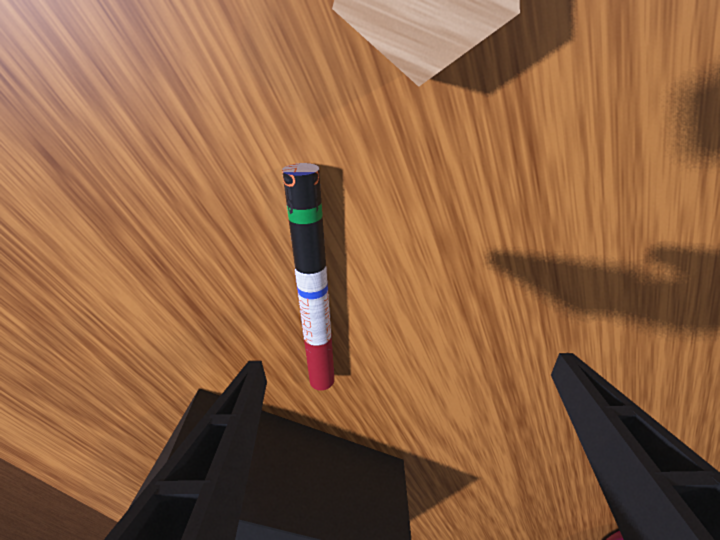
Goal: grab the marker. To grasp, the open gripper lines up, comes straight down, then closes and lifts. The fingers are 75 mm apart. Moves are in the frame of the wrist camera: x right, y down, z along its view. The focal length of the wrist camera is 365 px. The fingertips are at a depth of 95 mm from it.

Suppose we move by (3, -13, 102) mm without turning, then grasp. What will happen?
A finger hits the marker on the way in.

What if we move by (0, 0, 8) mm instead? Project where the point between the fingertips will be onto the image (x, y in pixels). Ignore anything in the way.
(404, 360)

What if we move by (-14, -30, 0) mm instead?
(352, 251)

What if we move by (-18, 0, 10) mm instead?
(341, 358)

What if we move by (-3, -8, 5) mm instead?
(395, 334)
